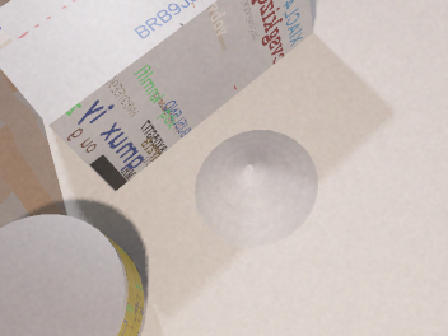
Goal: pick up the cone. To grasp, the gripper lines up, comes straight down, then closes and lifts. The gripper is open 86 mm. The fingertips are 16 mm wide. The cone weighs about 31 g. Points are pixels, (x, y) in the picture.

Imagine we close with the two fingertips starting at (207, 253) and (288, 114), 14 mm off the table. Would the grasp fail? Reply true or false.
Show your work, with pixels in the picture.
Way in: clear.
The fingers overlap it by 13 mm from their tips.
They meet a corner or a slope.
That's too steep for friction to hold.
Answer: true
